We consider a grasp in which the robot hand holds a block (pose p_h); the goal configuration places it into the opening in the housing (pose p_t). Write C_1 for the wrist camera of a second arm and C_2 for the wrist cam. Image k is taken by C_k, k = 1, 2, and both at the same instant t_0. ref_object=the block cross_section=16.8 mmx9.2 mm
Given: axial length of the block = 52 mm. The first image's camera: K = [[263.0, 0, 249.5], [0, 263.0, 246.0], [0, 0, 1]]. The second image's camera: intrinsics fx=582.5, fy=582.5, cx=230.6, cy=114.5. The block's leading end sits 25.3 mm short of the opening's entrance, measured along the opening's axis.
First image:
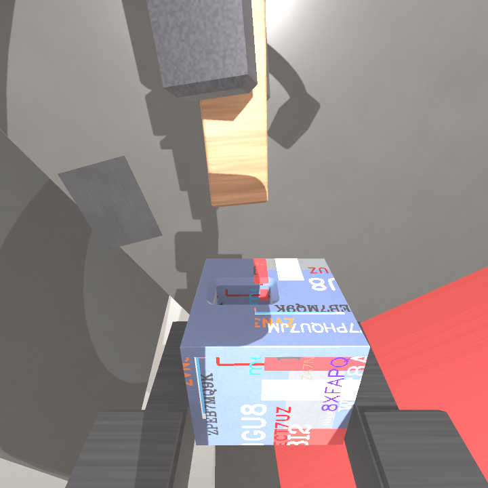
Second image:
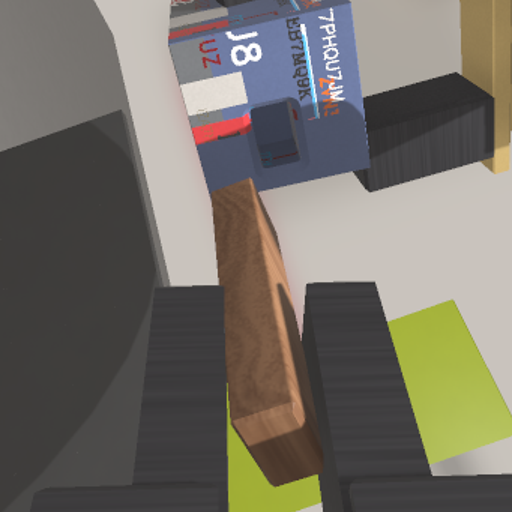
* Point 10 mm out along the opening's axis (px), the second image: (283, 159)
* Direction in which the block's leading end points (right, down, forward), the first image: [0.04, 0.89, 0.45]
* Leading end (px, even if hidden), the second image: (244, 211)
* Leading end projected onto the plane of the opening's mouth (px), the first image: (240, 271)
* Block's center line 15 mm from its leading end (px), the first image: (235, 150)
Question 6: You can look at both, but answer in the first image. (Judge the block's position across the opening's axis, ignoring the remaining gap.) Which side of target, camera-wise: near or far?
Far.
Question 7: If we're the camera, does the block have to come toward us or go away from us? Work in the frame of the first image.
toward us
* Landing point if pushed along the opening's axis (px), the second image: (234, 153)
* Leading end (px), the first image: (238, 201)
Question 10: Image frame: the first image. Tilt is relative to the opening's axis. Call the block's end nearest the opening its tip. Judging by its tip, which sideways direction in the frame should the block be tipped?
Left
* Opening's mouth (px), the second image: (277, 139)
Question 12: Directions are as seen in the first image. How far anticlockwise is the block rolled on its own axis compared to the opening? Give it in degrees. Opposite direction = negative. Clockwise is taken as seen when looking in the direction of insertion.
+10
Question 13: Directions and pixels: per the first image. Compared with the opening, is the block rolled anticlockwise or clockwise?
Anticlockwise
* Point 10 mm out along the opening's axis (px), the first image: (242, 262)
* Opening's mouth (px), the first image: (243, 289)
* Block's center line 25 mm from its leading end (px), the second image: (258, 299)
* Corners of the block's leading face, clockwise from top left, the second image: (214, 191), (248, 178), (273, 231), (240, 242)
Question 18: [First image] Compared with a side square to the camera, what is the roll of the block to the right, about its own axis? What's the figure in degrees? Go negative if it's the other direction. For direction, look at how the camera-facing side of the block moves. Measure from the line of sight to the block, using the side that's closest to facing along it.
+7
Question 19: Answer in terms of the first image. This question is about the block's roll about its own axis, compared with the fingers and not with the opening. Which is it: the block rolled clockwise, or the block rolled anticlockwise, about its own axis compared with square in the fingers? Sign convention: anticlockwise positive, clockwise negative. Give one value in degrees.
+20
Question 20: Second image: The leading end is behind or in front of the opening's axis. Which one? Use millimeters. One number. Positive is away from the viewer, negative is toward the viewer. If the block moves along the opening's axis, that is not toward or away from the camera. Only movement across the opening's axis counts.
+1.2
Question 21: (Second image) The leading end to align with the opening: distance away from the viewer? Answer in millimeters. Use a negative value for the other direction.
-1.2
